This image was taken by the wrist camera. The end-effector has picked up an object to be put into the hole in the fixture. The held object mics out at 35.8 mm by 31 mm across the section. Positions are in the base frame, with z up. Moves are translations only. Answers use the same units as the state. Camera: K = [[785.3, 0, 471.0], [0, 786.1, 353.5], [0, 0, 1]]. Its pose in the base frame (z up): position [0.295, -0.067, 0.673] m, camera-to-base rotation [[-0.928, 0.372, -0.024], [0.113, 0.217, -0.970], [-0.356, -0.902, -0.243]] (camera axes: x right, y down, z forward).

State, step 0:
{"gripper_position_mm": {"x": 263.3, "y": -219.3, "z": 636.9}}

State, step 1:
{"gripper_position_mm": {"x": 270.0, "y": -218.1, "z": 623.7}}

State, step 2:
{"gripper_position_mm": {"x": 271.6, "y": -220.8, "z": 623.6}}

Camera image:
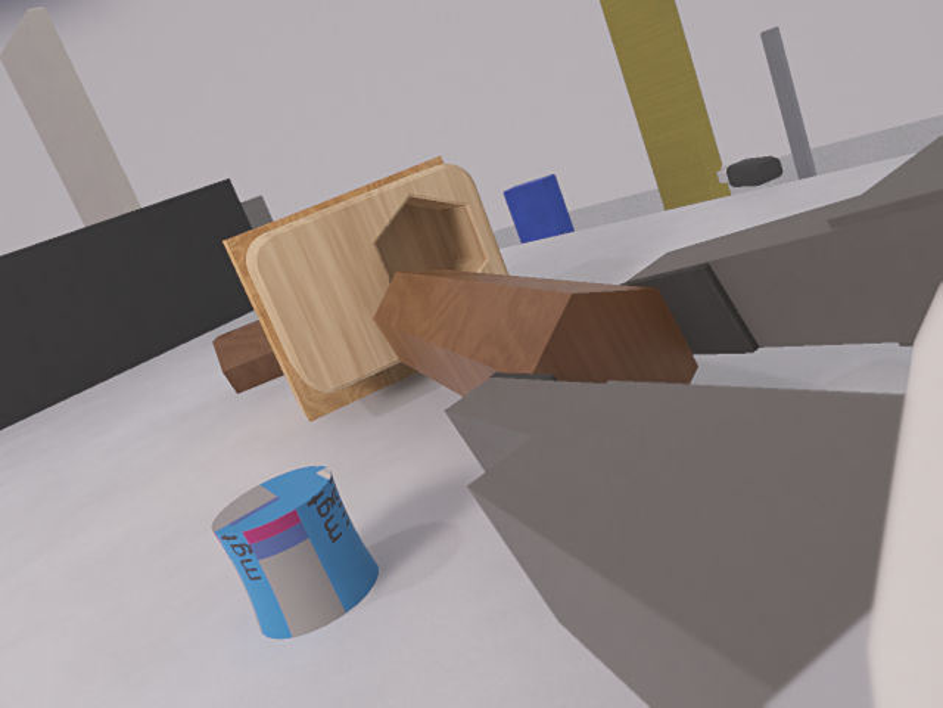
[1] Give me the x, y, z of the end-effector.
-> {"x": 271.6, "y": -220.8, "z": 623.6}
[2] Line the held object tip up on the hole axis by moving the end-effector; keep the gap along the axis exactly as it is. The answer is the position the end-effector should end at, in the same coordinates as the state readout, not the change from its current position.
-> {"x": 258.0, "y": -224.0, "z": 641.8}
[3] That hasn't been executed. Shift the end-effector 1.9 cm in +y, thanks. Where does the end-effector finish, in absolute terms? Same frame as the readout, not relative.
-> {"x": 271.6, "y": -201.8, "z": 623.6}
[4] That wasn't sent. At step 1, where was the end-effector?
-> {"x": 270.0, "y": -218.1, "z": 623.7}
